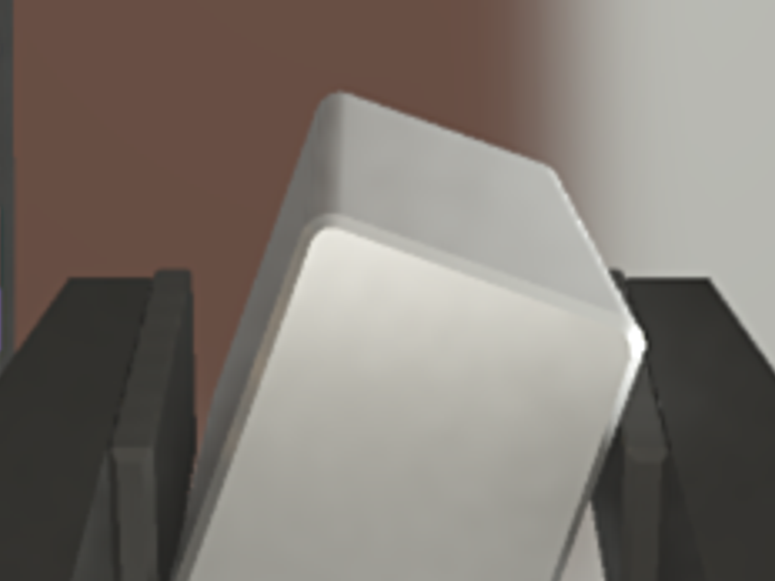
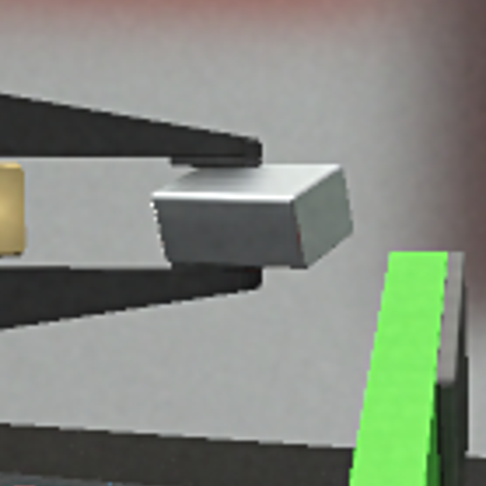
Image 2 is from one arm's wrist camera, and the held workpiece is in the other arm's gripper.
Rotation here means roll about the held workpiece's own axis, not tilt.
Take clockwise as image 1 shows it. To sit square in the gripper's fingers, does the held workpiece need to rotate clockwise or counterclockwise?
counterclockwise
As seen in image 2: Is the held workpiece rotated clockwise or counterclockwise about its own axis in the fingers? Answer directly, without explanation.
counterclockwise
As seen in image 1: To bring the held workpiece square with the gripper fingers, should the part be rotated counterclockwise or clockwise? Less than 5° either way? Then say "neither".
counterclockwise
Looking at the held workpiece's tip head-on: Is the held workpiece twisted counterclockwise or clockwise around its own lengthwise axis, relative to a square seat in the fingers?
counterclockwise
